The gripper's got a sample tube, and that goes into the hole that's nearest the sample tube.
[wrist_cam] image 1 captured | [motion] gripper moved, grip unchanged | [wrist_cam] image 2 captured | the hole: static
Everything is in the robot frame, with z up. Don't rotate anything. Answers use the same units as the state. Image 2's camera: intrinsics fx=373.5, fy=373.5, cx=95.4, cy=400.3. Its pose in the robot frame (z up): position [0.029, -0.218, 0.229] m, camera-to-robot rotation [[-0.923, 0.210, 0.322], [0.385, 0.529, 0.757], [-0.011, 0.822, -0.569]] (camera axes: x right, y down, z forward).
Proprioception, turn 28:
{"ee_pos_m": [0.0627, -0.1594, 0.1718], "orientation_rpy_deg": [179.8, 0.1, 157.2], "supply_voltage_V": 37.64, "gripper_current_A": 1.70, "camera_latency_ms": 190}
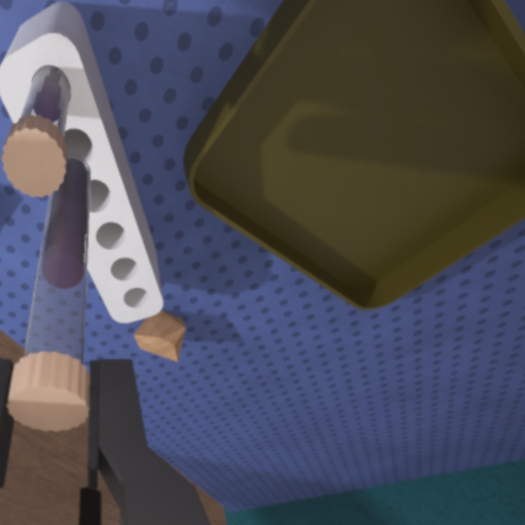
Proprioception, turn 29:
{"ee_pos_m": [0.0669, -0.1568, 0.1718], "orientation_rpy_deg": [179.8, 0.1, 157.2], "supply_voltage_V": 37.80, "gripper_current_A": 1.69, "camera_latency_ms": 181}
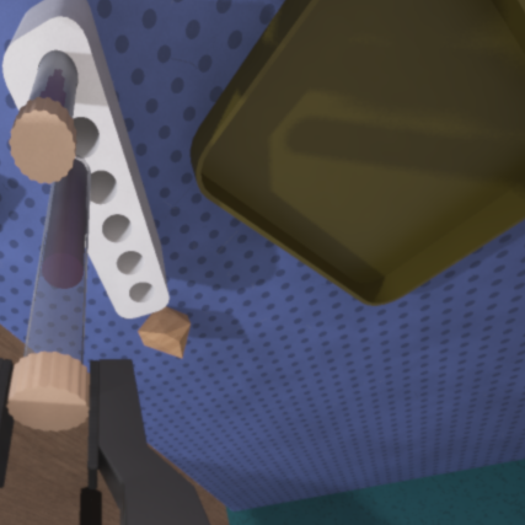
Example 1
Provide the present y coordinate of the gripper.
-0.1568 m
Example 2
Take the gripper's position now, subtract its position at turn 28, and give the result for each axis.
[0.0042, 0.0026, 0.0000]
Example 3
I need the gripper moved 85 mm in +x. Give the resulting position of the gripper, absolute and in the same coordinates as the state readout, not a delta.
[0.1519, -0.1568, 0.1718]
